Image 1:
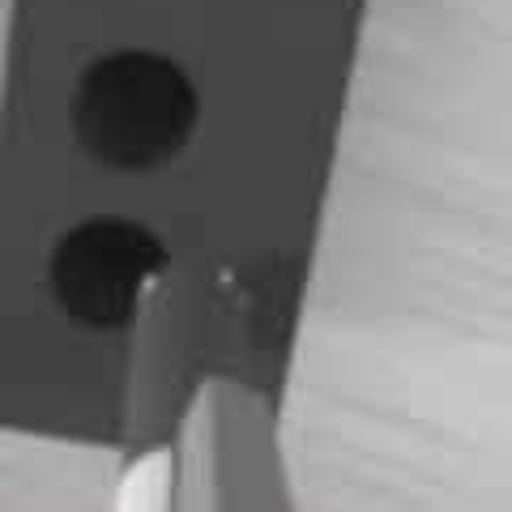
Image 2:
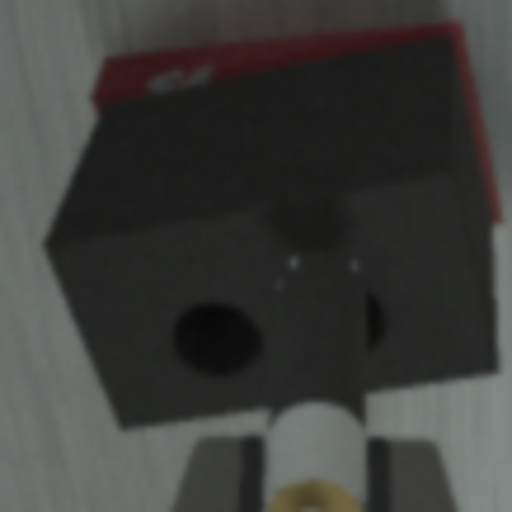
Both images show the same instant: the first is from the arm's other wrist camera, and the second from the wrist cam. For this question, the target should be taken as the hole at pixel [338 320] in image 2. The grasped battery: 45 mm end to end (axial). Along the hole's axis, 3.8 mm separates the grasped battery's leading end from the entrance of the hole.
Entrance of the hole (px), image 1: (111, 276)
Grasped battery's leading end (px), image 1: (191, 309)
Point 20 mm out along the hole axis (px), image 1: (89, 368)
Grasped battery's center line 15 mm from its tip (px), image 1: (188, 391)
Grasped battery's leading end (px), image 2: (322, 285)
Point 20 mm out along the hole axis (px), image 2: (327, 421)
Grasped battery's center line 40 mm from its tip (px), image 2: (315, 492)
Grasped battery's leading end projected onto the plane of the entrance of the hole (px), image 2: (324, 268)
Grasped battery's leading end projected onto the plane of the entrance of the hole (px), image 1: (194, 293)
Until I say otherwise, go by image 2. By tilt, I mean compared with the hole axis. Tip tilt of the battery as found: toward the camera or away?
As found, the tip is tilted 4° away from the camera.
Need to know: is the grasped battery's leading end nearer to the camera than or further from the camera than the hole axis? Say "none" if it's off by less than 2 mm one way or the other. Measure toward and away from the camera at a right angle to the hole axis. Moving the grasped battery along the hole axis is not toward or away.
Nearer
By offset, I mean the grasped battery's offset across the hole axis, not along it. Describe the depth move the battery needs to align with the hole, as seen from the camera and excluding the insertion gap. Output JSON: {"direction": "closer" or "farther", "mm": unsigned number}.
{"direction": "farther", "mm": 8}
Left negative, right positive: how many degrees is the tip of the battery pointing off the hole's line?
-3°
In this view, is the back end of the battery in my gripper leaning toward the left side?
No
